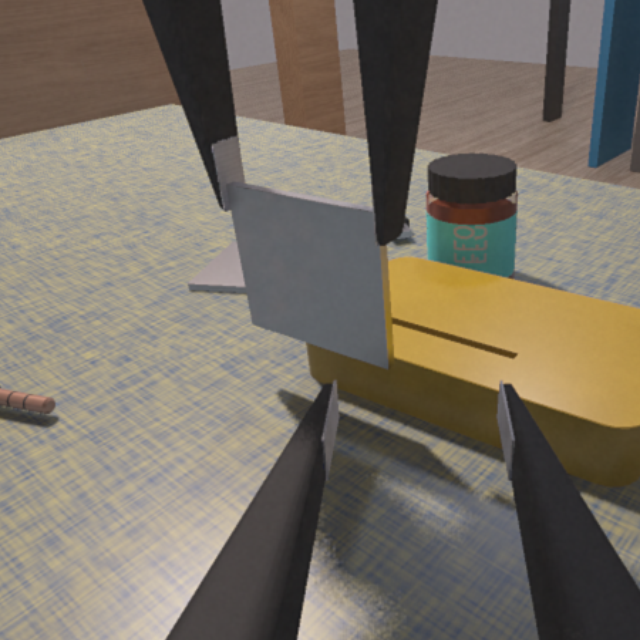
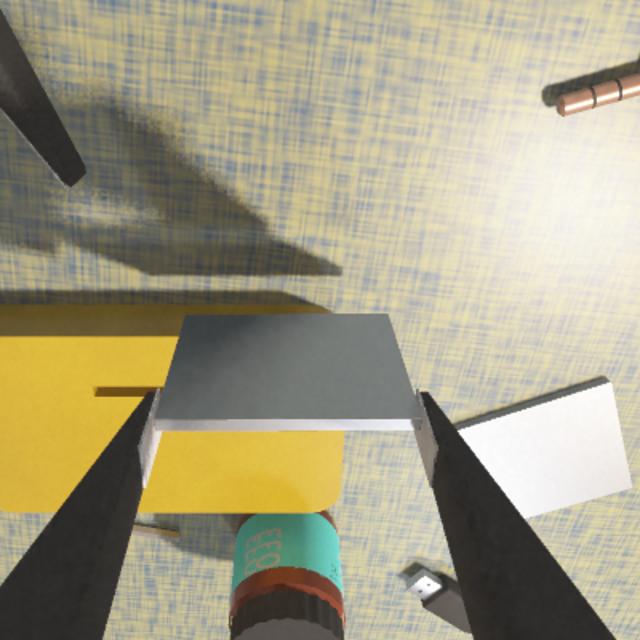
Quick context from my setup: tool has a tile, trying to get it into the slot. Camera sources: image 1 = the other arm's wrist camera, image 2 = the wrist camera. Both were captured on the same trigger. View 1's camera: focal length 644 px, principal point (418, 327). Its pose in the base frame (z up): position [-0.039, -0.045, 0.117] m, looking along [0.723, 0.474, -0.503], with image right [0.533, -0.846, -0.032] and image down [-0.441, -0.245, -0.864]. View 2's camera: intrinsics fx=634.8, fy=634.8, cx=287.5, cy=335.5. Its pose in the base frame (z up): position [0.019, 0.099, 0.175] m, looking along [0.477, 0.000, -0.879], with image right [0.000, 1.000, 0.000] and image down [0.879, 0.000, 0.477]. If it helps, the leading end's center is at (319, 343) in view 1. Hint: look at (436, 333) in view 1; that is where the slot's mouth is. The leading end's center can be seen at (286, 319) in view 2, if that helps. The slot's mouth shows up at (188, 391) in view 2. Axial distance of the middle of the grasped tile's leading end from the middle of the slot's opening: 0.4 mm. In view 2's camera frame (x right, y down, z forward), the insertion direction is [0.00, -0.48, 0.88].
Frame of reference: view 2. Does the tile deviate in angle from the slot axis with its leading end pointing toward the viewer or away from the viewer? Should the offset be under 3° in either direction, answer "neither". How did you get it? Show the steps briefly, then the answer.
If it were straight, the tile would be seen about 27° from end-on
It's seen about 27° from end-on
Its back end leans 27 - 27 = 0°
Answer: neither
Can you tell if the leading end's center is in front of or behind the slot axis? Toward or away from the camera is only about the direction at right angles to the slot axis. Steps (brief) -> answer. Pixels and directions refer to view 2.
View 2: leading end at (286, 319), slot at (188, 391)
View 1: leading end at (319, 343), slot at (436, 333)
Let g be the gap along the axis, d the offset away from view 2's camera, and s the offset to the right in view 2
s ≈ 29.1 mm
In view 2 it looks -29.9 mm out along the axis: 0.57 g + 0.82 d - 0.09 s = -29.9
In view 1 it looks -3.0 mm out along the axis: 0.86 g + 0.39 d + 0.33 s = -3.0
Solving: g = 0.6 mm, d = -33.7 mm
Answer: in front
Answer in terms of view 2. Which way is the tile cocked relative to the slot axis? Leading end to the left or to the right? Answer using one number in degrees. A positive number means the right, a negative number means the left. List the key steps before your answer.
Leading end at (286, 319)
50 mm back along its center line: (287, 408)
If it were straight, that would be at (286, 408)
The difference has a component of 1.4 px to the right
At about 3.92 px/mm, that's 1.4 / 3.92 = 0.4 mm
Its back end leans asin(0.4 / 50) = 0° that way
Answer: 0
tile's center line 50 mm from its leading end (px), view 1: (302, 216)
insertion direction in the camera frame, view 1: [0.03, 0.86, 0.50]
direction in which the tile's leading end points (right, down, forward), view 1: [0.04, 0.87, 0.50]
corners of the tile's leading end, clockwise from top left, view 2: (185, 314), (388, 313), (387, 323), (186, 324)
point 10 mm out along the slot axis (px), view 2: (184, 408)
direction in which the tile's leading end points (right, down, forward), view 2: [-0.01, -0.48, 0.88]
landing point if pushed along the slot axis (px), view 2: (286, 318)
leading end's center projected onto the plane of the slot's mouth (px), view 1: (319, 344)
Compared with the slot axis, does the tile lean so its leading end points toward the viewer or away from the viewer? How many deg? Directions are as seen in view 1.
0°
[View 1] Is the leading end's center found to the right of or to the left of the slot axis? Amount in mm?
left, 44.3 mm
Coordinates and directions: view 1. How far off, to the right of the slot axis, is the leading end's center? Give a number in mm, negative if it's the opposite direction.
-44.3
